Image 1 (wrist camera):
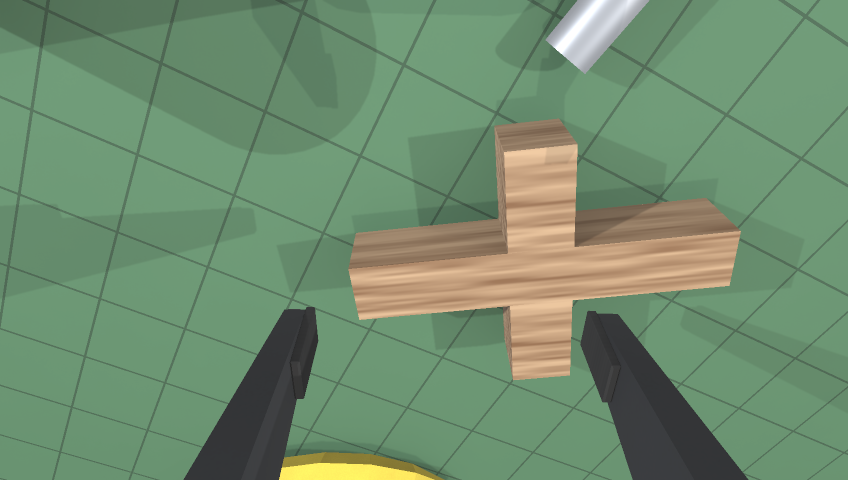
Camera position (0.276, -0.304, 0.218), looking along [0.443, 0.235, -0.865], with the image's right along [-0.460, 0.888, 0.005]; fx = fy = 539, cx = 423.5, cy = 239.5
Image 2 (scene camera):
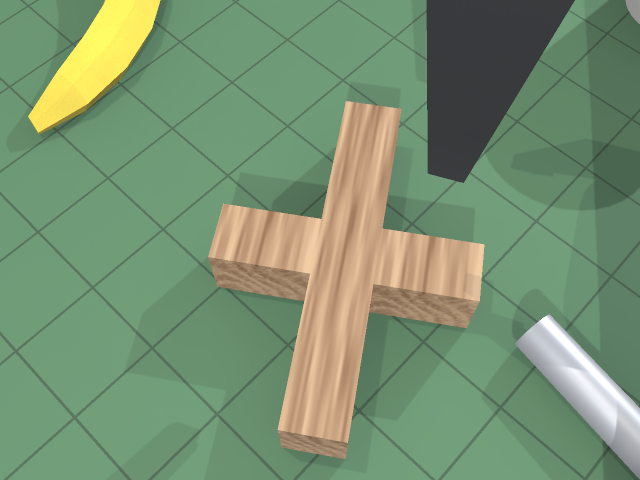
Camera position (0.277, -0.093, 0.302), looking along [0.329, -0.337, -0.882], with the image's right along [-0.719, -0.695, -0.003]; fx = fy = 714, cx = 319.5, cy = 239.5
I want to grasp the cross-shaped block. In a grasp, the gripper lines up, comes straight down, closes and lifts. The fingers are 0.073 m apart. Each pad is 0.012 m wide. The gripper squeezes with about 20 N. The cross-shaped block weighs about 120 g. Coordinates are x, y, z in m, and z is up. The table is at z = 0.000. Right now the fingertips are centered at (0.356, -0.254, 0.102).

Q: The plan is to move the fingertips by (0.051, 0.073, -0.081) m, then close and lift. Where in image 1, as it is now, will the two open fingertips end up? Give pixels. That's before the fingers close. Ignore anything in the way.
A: (448, 346) and (601, 348)

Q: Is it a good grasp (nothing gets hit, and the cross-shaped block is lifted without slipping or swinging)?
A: Yes.

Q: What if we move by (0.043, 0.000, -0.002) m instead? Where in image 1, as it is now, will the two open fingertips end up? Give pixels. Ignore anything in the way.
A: (266, 416) and (500, 418)

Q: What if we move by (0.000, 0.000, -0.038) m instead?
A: (335, 251) and (553, 255)

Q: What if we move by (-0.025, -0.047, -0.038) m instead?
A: (219, 123) and (468, 128)

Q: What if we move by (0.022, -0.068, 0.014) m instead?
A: (4, 324) and (311, 329)

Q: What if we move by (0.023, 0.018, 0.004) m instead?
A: (342, 408) and (589, 411)

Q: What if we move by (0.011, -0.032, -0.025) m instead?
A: (222, 259) and (458, 263)

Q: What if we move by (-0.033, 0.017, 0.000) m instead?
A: (428, 257) and (713, 261)
